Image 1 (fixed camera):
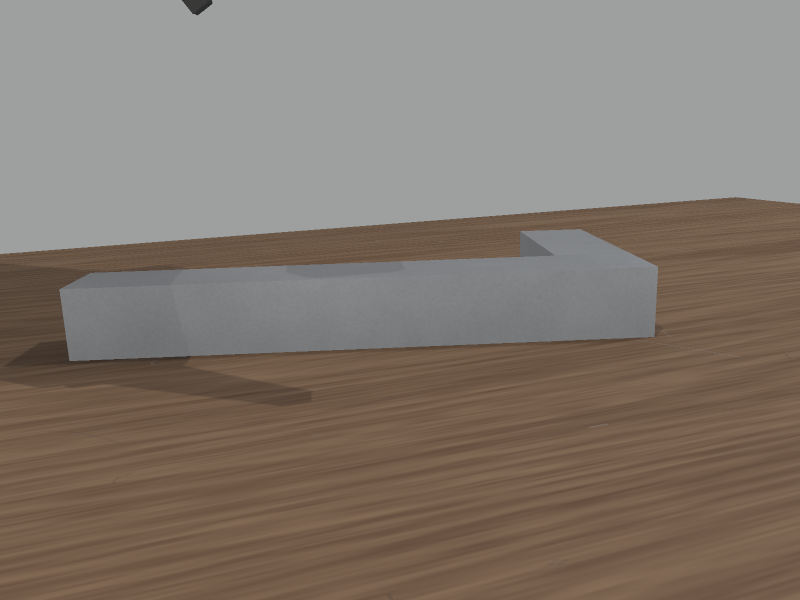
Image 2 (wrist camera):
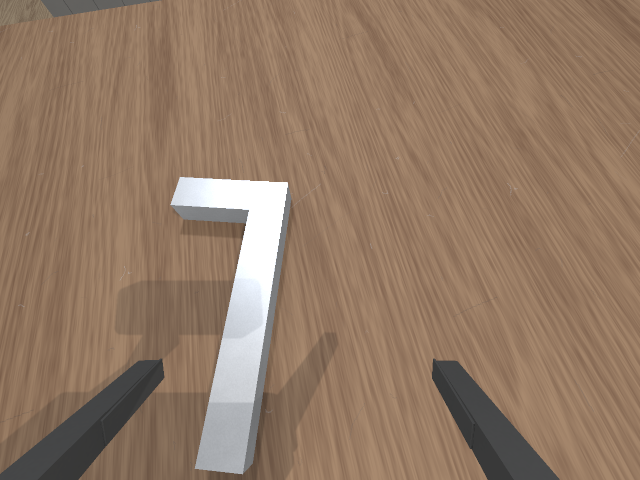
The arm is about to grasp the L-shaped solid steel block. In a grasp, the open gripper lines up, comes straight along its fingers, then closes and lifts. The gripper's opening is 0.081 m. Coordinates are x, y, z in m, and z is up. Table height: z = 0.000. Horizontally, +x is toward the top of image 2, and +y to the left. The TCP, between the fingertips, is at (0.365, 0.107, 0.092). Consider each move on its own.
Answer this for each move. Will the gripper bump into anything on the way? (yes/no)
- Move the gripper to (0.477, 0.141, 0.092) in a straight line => no
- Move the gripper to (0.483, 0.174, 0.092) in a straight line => no
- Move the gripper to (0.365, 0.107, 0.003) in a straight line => yes
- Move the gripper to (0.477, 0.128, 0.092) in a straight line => no
